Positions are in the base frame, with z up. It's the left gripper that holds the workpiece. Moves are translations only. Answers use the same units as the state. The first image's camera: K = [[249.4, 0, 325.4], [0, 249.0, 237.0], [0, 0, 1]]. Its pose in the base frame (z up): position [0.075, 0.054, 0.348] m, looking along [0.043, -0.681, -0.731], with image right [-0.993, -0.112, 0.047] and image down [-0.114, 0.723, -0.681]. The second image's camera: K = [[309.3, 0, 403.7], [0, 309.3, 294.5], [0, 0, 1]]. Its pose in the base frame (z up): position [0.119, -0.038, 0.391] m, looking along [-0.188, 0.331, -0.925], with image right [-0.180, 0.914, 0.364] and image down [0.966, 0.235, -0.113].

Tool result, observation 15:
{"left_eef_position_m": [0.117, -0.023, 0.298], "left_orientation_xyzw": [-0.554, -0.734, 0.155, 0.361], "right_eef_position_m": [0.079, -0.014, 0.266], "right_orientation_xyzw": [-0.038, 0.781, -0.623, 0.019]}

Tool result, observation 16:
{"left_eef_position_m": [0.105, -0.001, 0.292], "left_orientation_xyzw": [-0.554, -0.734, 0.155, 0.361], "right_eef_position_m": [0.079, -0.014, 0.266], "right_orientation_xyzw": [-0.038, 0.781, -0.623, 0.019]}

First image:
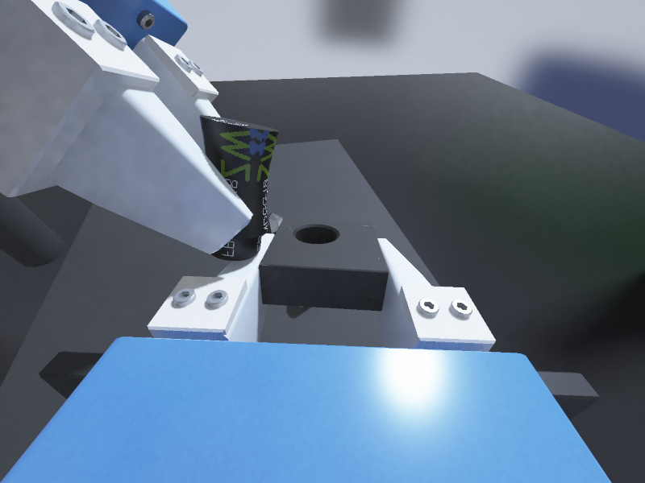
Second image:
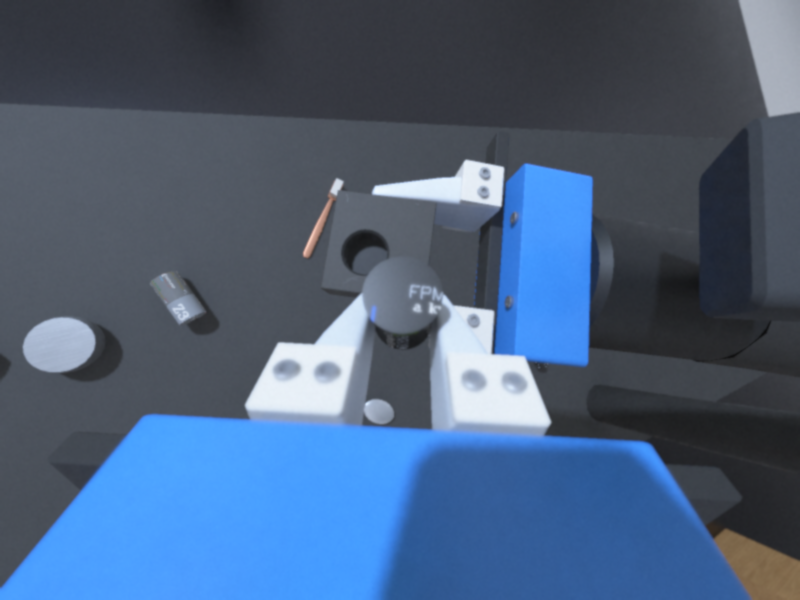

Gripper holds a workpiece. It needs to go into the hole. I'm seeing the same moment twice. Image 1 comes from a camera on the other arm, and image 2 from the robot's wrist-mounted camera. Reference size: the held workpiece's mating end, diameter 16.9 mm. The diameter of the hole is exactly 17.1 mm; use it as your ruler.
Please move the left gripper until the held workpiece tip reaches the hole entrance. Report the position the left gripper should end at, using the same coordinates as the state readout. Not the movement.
[0.080, -0.019, 0.285]
